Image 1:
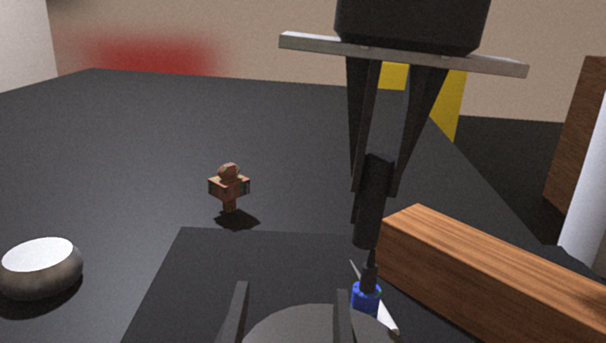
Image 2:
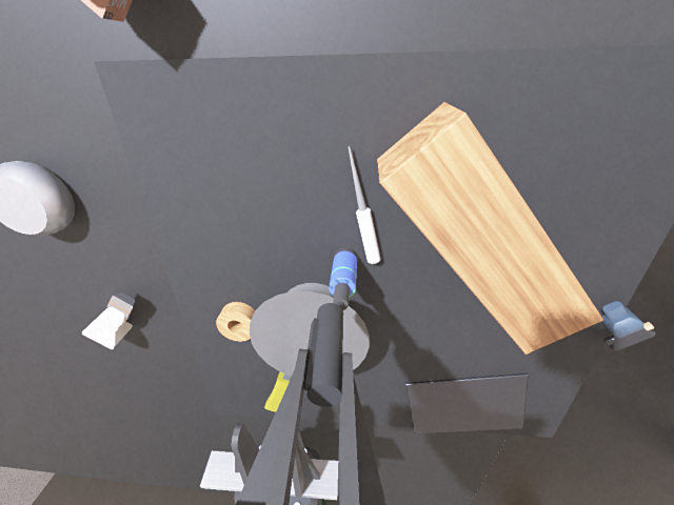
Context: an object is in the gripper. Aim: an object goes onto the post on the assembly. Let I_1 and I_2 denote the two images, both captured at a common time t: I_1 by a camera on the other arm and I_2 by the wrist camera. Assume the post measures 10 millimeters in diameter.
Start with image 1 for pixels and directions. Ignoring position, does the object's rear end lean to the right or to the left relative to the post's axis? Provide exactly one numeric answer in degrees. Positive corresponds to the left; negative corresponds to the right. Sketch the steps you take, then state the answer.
Leading end at (364, 243)
50 mm back along its center line: (380, 160)
If it were straight, that would be at (375, 159)
The difference has a component of 4.8 px to the right
At about 1.98 px/mm, that's 4.8 / 1.98 = 2.4 mm
Its rear end leans asin(2.4 / 50) = 3° that way, so its leading end points to the left
Final answer: -3
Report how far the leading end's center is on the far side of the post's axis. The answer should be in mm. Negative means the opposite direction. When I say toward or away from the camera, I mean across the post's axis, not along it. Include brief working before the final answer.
Image 1: leading end at (364, 243), post at (372, 250)
Image 2: leading end at (330, 312), post at (339, 316)
Let g be the gap along the axis, d the offset away from image 1's camera, and s the offset to the right in image 1
s ≈ -5.3 mm
In image 1 it looks 2.9 mm out along the axis: 0.85 g + 0.53 d + 0.01 s = 2.9
In image 2 it looks -1.5 mm out along the axis: 0.66 g - 0.75 d + 0.09 s = -1.5
Solving: g = 1.7 mm, d = 2.9 mm
Final answer: 2.9
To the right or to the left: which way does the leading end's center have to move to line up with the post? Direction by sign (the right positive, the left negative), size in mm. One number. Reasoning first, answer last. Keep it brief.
Leading end at (364, 243), post at (372, 250)
Gap along the axis ≈ 1.7 mm
Pushed straight on, it lands at (363, 245)
Its miss has a component of 9.6 px to the left
Scale that way ≈ 1.83 px/mm
Offset = 9.6 / 1.83 = 5.2 mm
Final answer: 5.2
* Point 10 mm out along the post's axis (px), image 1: (375, 234)
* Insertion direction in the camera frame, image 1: [-0.06, 0.92, 0.38]
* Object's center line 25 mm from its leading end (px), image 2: (328, 347)
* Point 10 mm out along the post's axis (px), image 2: (337, 329)
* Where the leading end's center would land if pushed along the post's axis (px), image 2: (330, 310)
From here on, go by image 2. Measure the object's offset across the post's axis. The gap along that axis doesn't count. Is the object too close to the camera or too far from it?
Too close
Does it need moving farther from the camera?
Yes.
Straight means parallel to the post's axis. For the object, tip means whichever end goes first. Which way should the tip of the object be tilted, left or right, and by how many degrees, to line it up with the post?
Right, 3 degrees
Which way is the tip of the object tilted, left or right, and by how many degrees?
Left, 3 degrees
